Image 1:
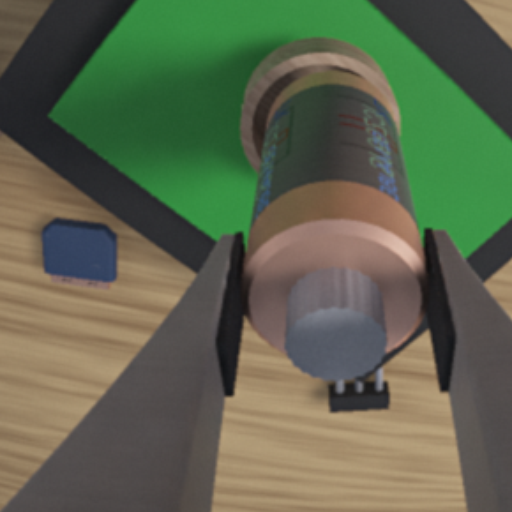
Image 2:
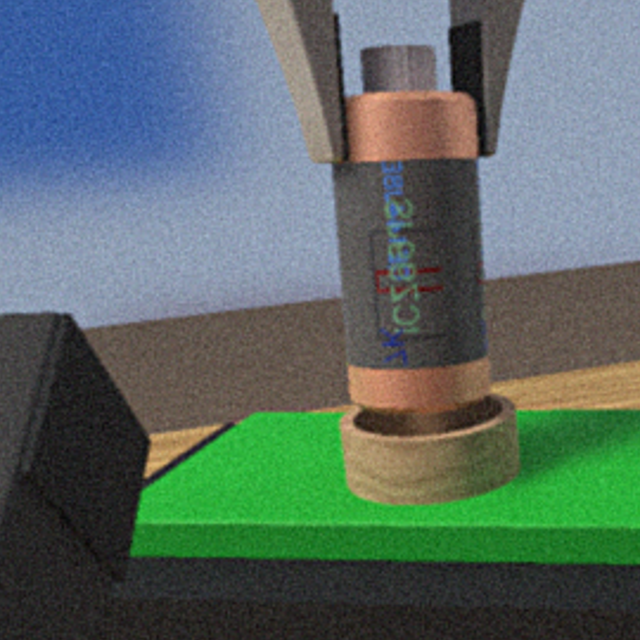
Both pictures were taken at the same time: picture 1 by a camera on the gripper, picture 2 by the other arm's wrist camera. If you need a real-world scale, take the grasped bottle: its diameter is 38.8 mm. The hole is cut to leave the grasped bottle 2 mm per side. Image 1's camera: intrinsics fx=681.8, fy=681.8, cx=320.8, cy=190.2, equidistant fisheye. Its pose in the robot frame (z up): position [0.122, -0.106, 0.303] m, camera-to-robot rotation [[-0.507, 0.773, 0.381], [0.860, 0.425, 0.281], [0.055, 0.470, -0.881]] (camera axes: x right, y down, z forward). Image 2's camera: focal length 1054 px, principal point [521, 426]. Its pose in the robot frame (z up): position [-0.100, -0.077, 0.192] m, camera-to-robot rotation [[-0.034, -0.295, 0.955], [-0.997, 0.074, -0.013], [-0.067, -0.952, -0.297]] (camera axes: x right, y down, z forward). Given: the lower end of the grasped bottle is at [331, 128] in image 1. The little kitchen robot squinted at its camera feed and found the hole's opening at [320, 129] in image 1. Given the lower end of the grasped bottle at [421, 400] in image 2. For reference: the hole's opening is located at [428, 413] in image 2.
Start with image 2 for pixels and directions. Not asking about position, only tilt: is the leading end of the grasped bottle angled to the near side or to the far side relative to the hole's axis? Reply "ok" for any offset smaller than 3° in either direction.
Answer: near side

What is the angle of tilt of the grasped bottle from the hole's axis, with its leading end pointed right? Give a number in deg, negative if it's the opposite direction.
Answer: -2

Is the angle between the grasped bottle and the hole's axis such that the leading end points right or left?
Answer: left

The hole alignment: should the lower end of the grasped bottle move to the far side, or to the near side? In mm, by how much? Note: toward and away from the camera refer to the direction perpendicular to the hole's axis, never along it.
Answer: 3.6 mm to the far side

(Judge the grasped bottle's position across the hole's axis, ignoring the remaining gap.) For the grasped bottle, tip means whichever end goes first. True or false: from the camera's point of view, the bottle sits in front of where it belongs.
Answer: True

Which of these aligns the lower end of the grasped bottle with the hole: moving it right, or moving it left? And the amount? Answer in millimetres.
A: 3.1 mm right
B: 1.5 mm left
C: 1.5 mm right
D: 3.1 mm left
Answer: C
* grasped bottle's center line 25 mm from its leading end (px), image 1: [332, 168]
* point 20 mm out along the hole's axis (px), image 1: [324, 157]
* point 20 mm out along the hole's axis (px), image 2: [421, 344]
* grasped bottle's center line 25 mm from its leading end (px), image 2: [415, 311]
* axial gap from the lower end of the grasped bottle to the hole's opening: 4.9 mm
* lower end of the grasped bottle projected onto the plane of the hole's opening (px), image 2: [423, 417]
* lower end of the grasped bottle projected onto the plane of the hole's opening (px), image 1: [330, 122]

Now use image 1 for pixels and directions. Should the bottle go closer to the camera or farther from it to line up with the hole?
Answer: Farther
